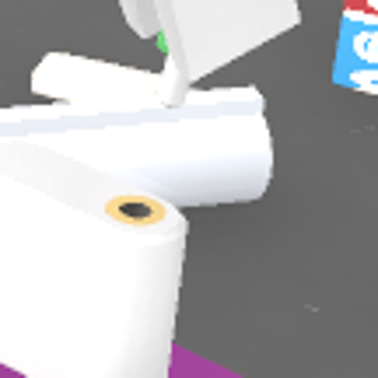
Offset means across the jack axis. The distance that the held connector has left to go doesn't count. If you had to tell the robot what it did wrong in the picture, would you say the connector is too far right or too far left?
I'd say it's too far right.
